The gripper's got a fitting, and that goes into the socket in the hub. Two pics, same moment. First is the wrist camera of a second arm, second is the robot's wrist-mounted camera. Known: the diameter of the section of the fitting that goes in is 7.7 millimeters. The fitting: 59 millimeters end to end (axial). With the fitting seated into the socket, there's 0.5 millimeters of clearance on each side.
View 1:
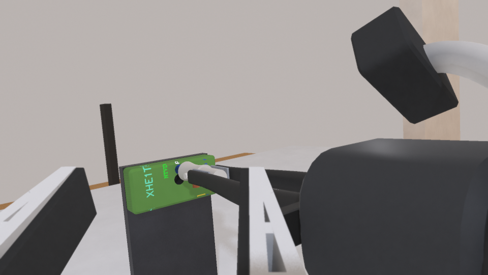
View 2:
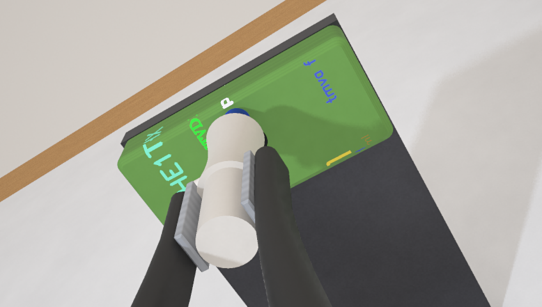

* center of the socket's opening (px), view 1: x=179, y=179
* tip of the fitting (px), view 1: x=179, y=169
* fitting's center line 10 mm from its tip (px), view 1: x=185, y=170
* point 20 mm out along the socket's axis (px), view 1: x=191, y=182
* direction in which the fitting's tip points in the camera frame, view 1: [-0.62, -0.03, 0.79]
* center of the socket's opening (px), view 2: x=252, y=141
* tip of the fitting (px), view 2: x=237, y=120
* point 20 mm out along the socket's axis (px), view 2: x=251, y=174
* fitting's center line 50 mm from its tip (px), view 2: x=229, y=217
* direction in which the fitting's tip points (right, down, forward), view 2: [-0.02, -0.45, 0.89]
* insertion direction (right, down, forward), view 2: [-0.02, -0.44, 0.90]
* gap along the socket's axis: 1.2 mm
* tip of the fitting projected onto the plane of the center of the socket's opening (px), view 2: x=237, y=118
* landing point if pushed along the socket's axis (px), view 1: x=178, y=169
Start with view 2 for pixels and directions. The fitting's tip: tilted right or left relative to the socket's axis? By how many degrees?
0°
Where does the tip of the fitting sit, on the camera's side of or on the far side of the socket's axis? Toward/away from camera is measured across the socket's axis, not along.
camera's side
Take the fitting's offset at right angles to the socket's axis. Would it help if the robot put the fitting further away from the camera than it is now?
Yes
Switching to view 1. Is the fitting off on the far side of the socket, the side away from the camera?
No
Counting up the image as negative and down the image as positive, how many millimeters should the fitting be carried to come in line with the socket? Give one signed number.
+7.7 mm
